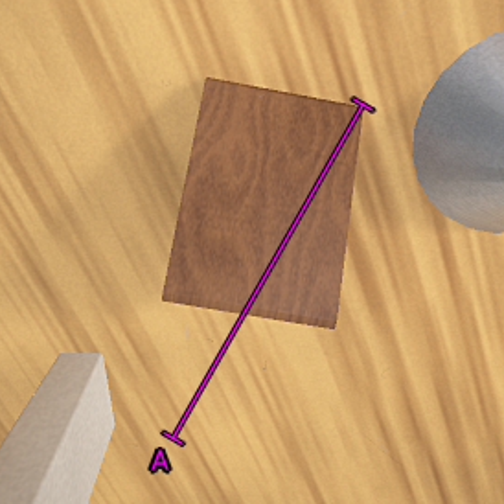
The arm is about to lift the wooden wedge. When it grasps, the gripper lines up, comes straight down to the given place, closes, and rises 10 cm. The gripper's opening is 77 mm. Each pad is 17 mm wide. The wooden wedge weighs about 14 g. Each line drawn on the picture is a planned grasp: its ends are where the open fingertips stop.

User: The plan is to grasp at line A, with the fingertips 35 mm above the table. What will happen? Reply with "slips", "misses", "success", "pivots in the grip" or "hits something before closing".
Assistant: misses
